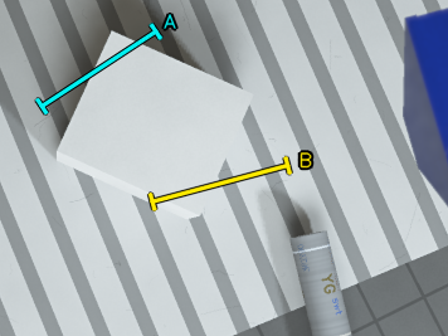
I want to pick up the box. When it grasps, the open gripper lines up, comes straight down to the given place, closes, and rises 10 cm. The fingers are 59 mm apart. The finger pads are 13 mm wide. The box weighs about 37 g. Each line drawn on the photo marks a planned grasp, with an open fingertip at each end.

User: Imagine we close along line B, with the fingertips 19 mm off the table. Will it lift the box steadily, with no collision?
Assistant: No
